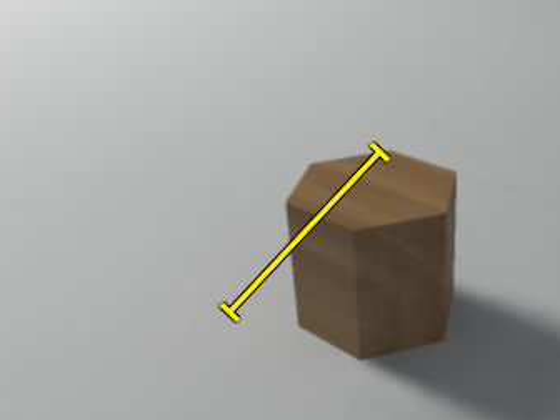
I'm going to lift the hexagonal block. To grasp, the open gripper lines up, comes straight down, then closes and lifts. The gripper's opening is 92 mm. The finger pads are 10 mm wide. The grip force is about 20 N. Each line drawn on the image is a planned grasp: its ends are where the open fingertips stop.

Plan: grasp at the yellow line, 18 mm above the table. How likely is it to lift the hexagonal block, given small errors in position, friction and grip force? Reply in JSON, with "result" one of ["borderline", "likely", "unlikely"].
{"result": "unlikely"}
